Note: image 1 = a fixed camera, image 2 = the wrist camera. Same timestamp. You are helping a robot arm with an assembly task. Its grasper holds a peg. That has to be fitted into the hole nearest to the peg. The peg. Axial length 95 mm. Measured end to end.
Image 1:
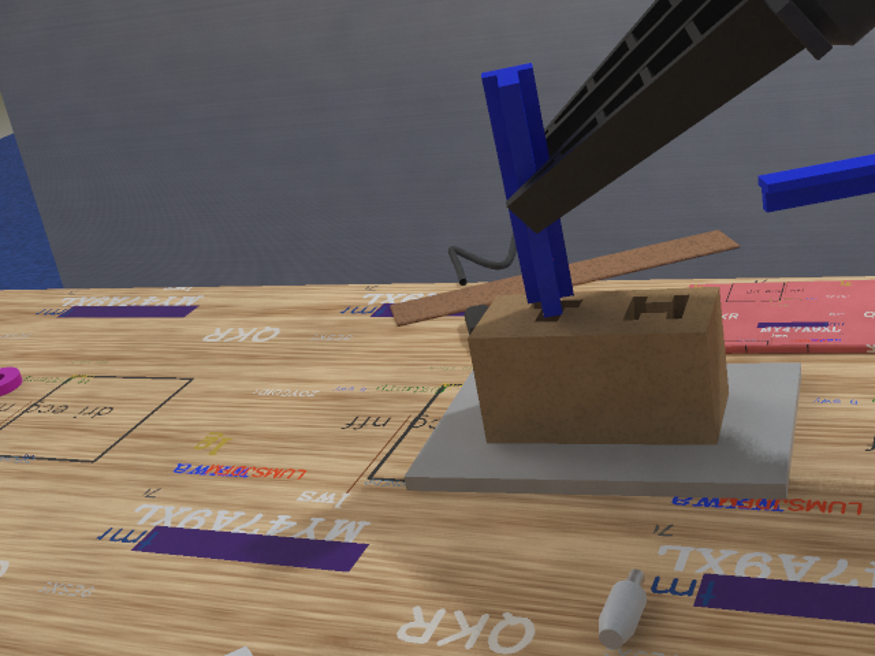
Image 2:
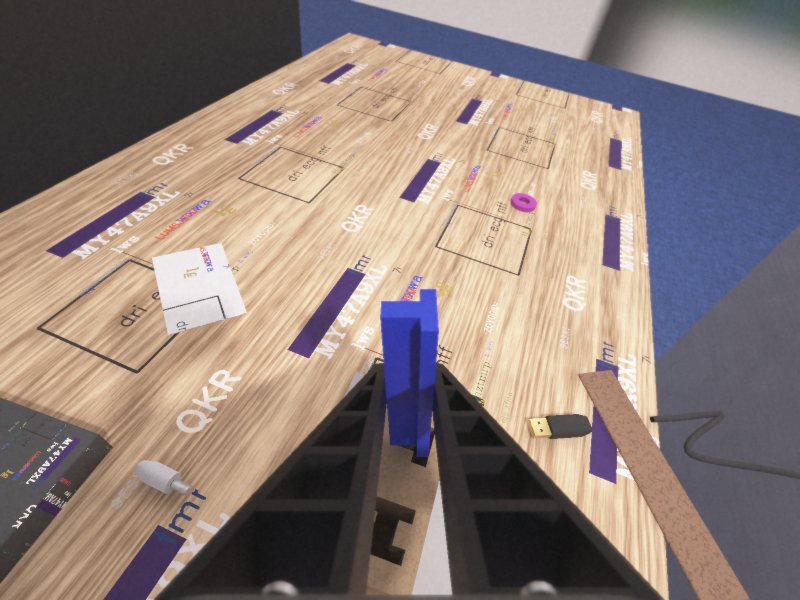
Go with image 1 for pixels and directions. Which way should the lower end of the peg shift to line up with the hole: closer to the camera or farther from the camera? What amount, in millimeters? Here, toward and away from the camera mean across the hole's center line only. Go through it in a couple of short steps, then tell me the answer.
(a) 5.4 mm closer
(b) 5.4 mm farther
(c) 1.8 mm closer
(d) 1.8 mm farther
Image 1: bottom at [551, 304], hole at [551, 310]
Image 2: bottom at [409, 438], hole at [411, 440]
Let g be the gap along the axis, d the offset away from image 1's camera, and s the offset to the right in image 1
s ≈ 0.3 mm
In image 1 it looks 2.6 mm out along the axis: 0.92 g + 0.39 d = 2.6
In image 2 it looks -1.6 mm across the axis (right is positive): 0.95 d + 0.31 s = -1.6
Solving: g = 3.6 mm, d = -1.8 mm
Answer: d
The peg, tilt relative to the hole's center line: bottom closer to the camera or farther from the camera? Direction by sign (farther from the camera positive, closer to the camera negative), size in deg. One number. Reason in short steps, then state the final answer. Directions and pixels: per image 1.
Bottom at [551, 304]
50 mm back along its center line: [529, 190]
If it were straight, that would be at [533, 183]
The difference has a component of 4.9 px closer to the camera
At about 0.77 px/mm, that's 4.9 / 0.77 = 6.4 mm
Its top leans asin(6.4 / 50) = 7° that way, so its bottom points farther from the camera
Answer: 7
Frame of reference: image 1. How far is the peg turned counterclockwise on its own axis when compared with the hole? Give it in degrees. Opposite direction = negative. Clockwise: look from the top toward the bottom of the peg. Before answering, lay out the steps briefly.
Across its bottom, its midline runs from [528, 308] to [575, 300]
Matched to the hole, that would run from [528, 305] to [574, 303]
So it's rolled about 17° counterclockwise
Answer: 17
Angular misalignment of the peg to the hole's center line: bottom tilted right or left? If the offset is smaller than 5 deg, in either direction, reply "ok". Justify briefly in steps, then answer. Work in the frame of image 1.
Bottom at [551, 304]
50 mm back along its center line: [529, 190]
If it were straight, that would be at [533, 183]
The difference has a component of 4.7 px left
At about 2.68 px/mm, that's 4.7 / 2.68 = 1.8 mm
Its top leans asin(1.8 / 50) = 2° that way, so its bottom points right
Answer: ok
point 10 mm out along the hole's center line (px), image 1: [548, 287]
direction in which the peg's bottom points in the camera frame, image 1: [0.21, 0.84, 0.49]
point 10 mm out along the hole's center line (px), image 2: [414, 432]
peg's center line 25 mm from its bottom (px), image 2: [409, 413]
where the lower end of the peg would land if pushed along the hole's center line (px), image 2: [408, 441]
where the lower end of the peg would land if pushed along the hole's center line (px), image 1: [552, 312]
